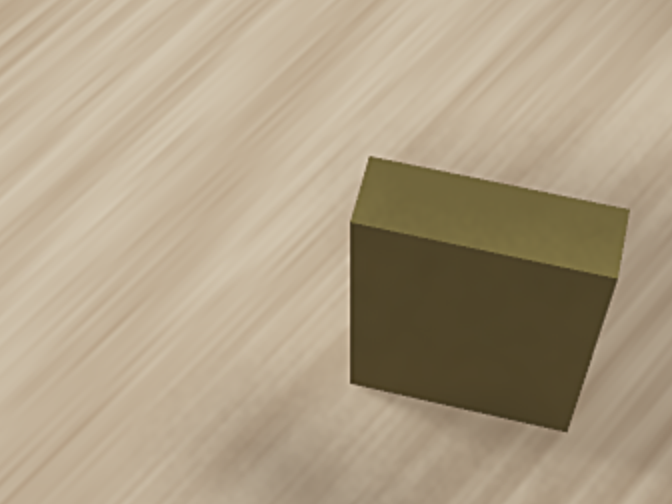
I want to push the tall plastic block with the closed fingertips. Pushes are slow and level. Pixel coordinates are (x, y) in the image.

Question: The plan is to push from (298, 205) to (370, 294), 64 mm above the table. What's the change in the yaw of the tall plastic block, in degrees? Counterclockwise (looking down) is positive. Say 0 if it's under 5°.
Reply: 20
